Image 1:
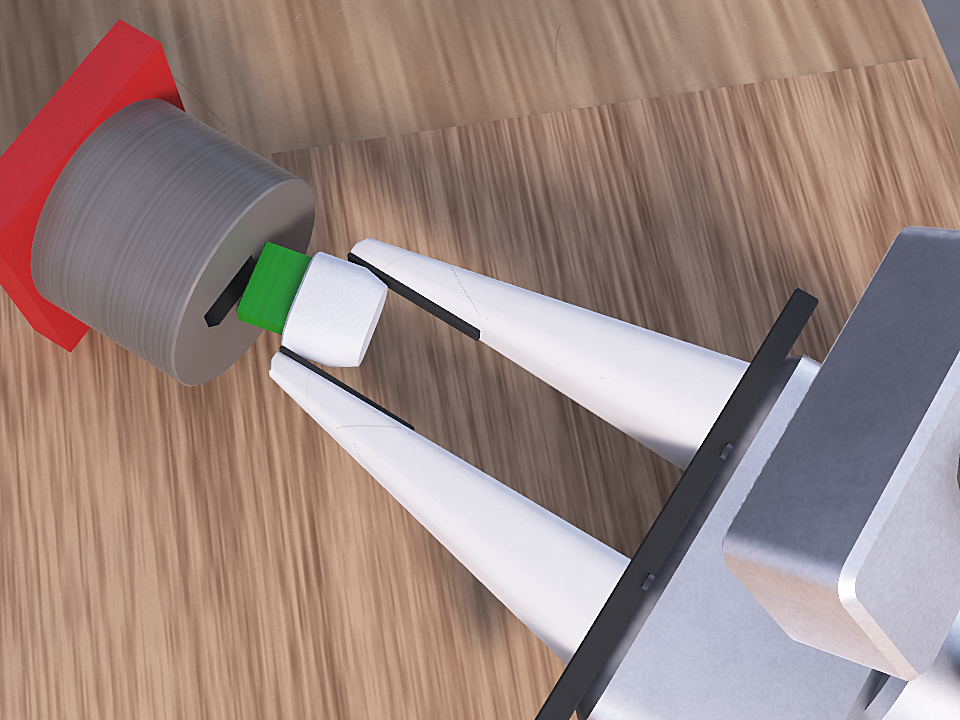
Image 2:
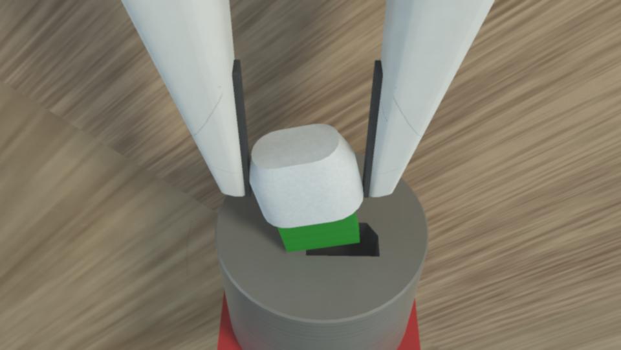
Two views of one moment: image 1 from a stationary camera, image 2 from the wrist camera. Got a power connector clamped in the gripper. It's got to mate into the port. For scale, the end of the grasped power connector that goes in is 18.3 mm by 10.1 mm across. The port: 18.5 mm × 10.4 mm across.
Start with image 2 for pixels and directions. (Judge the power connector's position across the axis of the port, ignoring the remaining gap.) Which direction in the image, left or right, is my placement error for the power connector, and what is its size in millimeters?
Left, 4.9 mm
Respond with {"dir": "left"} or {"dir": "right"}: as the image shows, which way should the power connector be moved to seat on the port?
{"dir": "right"}
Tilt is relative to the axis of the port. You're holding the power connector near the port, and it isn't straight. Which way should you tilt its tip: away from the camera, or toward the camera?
away
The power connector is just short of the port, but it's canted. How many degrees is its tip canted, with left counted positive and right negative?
-14°
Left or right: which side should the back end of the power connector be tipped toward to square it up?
Right
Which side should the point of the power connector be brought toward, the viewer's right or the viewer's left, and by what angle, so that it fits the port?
The viewer's left, 14°
